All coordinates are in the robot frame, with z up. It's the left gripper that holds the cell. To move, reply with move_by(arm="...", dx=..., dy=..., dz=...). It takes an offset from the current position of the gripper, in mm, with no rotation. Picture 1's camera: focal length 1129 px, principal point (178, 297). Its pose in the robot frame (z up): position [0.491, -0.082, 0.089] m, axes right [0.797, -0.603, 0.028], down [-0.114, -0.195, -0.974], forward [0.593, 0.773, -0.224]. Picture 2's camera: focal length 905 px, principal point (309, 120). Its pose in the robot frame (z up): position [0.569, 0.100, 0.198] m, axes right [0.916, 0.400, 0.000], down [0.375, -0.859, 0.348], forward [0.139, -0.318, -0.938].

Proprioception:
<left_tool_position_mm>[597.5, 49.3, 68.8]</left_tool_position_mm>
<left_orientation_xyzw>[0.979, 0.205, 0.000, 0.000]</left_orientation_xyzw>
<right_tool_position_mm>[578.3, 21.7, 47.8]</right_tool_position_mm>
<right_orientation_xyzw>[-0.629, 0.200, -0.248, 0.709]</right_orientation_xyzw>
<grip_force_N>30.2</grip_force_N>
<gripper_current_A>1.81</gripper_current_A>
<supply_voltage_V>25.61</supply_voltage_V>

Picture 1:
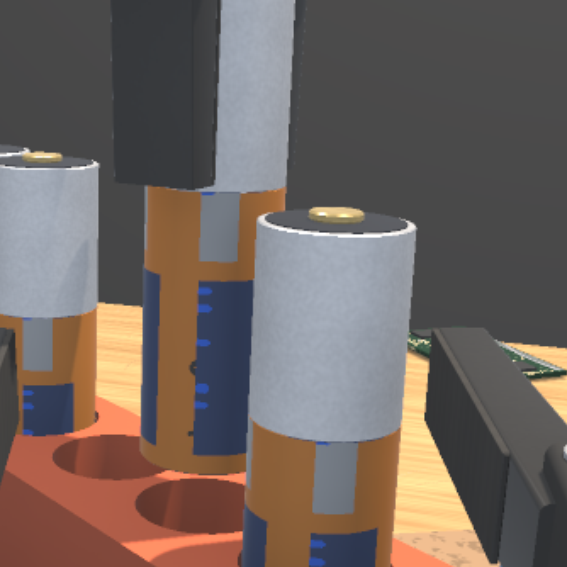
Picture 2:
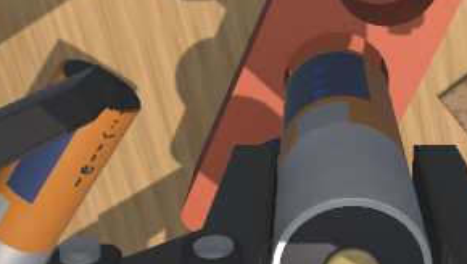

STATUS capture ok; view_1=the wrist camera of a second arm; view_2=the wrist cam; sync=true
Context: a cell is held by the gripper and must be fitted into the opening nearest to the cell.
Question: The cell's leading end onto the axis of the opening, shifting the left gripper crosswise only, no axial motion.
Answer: move_by(arm="left", dx=0.2, dy=0.2, dz=0.0)

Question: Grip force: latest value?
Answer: 30.2 N

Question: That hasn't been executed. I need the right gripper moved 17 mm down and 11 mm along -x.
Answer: move_by(arm="right", dx=-11.0, dy=0.0, dz=-17.0)
